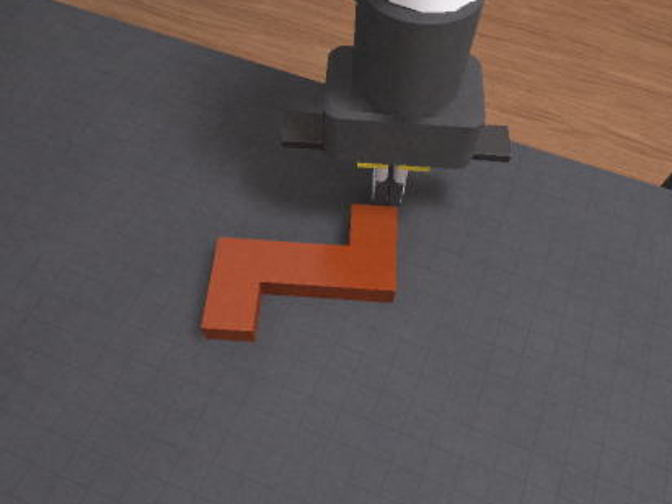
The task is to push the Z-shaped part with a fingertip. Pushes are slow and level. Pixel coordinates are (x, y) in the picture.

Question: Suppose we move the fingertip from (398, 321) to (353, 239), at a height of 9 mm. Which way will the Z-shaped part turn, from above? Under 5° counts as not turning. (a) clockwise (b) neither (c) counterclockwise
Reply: c
